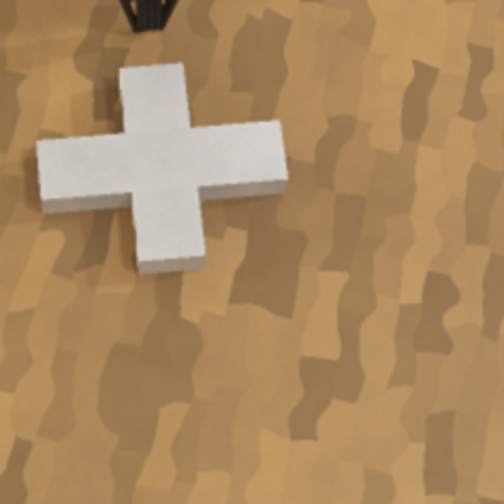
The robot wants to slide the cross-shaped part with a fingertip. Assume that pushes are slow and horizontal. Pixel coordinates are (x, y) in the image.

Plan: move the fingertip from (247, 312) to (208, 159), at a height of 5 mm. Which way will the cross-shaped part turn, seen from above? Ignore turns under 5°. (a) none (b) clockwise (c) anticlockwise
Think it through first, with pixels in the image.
In the image, it goes mostly up.
The center of mass is at (161, 167).
The push's line passes right of the center of mass.
Pushing up, right of the center of mass, turns it counterclockwise.
Answer: c
